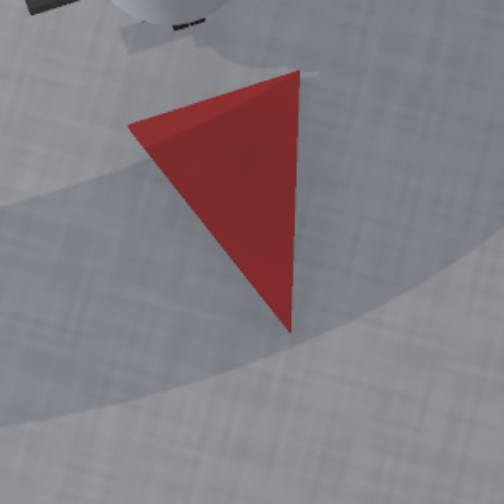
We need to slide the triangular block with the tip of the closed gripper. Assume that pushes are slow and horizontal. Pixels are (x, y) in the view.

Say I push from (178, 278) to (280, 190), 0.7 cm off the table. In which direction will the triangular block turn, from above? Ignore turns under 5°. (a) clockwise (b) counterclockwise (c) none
b
